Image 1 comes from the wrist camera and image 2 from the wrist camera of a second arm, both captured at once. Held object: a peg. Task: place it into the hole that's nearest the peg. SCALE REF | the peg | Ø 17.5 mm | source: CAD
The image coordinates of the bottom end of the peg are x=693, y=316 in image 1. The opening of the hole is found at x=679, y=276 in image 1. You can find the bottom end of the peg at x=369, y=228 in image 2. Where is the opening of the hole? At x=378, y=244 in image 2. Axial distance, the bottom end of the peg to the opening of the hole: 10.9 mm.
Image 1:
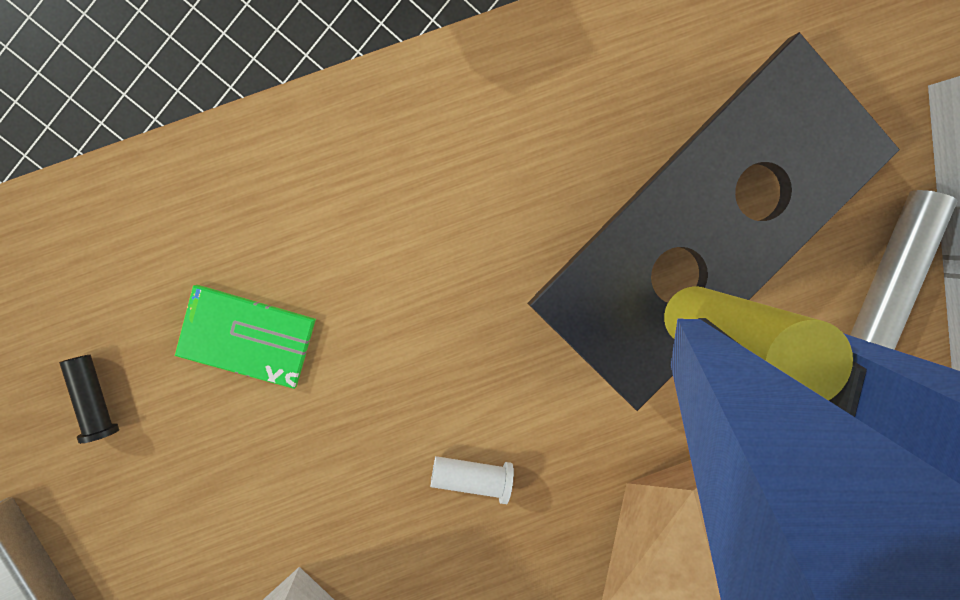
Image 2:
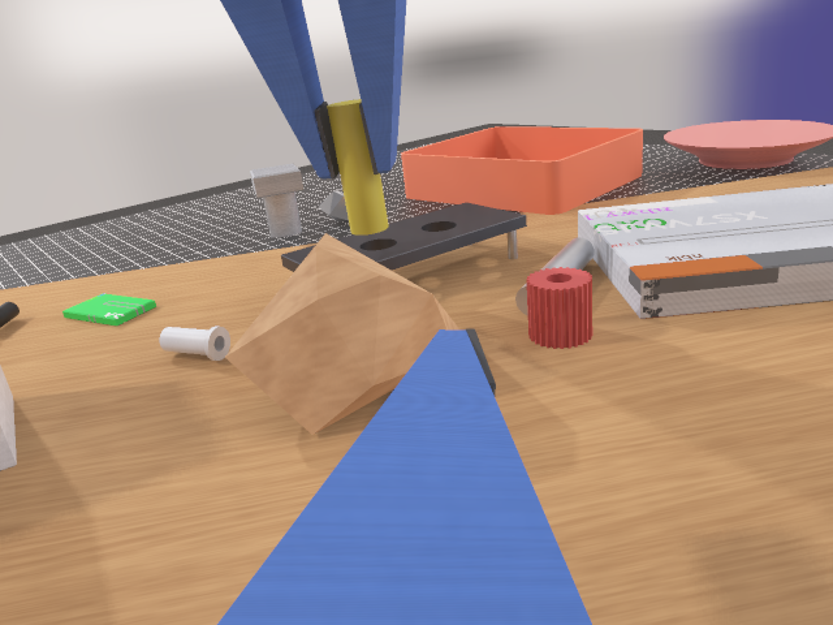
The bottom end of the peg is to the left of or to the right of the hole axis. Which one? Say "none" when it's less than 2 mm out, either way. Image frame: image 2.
Left
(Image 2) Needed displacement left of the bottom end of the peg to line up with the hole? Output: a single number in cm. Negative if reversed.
-0.30
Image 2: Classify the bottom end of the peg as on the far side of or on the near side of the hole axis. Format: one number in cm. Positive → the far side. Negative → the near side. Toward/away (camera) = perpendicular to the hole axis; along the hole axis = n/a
-1.05
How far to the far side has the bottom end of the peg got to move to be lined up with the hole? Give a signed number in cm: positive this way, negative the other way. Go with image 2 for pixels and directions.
1.05
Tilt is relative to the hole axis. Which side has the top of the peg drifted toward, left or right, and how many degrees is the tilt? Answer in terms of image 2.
Left, 2°
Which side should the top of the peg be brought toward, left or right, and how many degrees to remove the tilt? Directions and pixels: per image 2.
Right, 2°
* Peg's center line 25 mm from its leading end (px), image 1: x=734, y=332
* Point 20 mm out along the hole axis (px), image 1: x=709, y=281
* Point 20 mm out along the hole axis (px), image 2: x=372, y=203
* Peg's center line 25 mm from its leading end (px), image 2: x=360, y=174
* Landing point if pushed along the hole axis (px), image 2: x=372, y=251
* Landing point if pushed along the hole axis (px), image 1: x=678, y=311
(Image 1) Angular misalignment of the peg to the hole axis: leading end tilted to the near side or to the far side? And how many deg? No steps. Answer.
1° to the far side
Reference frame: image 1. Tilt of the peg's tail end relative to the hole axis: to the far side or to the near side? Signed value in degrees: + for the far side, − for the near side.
-1
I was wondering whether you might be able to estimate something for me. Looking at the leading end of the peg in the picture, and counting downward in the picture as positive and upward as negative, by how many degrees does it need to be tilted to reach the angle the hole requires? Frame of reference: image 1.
+2°
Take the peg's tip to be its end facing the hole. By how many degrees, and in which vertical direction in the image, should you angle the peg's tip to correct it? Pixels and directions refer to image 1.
2° down
